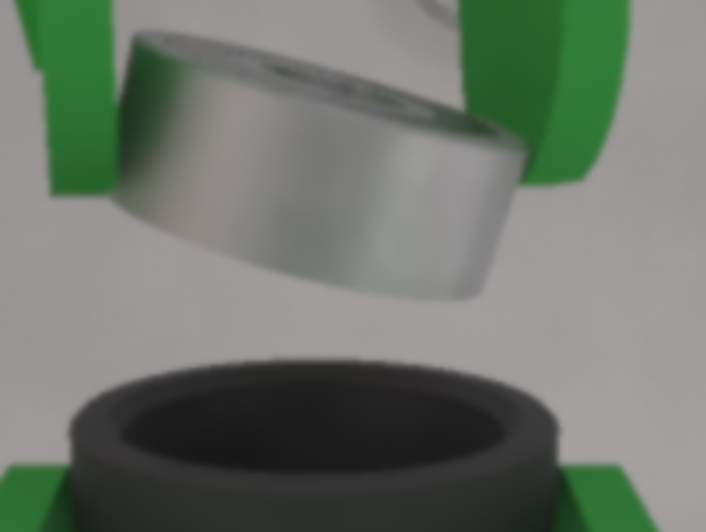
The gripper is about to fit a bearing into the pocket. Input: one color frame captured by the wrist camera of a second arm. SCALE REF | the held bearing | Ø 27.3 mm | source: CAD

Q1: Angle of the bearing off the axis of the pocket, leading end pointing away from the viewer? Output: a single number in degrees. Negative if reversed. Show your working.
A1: If it were straight, the bearing would be seen about 82° from end-on
It's seen about 79° from end-on
Its back end leans 82 - 79 = 3° toward the viewer, so its leading end points away from the viewer
=> 3
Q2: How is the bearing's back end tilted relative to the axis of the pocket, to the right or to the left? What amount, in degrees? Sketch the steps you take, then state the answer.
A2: Leading end at (295, 232)
10 mm back along its center line: (333, 87)
If it were straight, that would be at (294, 81)
The difference has a component of 39.0 px to the right
At about 14.97 px/mm, that's 39.0 / 14.97 = 2.6 mm
Its back end leans asin(2.6 / 10) = 15° that way, so its leading end points to the left
=> 15° right
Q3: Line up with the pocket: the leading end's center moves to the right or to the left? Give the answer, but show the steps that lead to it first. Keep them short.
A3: Leading end at (295, 232), pocket at (314, 411)
Gap along the axis ≈ 12.8 mm
Pushed straight in, it lands at (296, 411)
Its miss has a component of 18.1 px to the left
Scale that way ≈ 13.85 px/mm
Offset = 18.1 / 13.85 = 1.3 mm
=> right
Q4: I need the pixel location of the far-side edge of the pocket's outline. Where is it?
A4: (313, 367)
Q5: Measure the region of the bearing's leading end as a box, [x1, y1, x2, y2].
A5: [100, 172, 483, 301]
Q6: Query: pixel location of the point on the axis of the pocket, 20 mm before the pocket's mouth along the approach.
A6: (314, 124)
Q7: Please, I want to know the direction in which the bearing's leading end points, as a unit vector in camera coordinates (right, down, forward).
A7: [-0.26, 0.89, 0.36]
